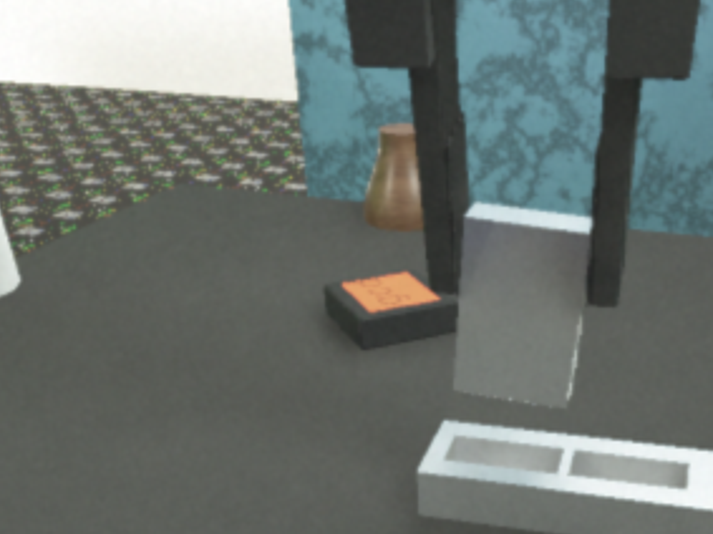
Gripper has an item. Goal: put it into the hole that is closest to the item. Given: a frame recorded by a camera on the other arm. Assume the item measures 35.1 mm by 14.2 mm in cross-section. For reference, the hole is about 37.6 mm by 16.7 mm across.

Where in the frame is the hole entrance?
(504, 454)

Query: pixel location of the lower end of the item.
(513, 389)

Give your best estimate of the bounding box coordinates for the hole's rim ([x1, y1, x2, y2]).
[442, 435, 565, 474]

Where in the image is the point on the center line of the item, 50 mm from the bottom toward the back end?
(531, 226)

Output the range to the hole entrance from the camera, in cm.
28.9 cm

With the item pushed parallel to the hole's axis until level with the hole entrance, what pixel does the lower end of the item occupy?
(511, 454)

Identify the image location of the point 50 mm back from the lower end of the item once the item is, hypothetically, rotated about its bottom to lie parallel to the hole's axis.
(519, 226)

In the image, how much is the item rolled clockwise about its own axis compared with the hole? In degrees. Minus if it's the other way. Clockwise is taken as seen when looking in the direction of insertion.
-1

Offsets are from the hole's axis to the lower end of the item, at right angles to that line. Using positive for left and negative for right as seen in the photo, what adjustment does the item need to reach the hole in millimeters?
+2 mm

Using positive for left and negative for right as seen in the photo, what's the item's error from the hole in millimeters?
-2 mm

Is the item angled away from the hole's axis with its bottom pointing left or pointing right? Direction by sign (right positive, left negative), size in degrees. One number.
-4
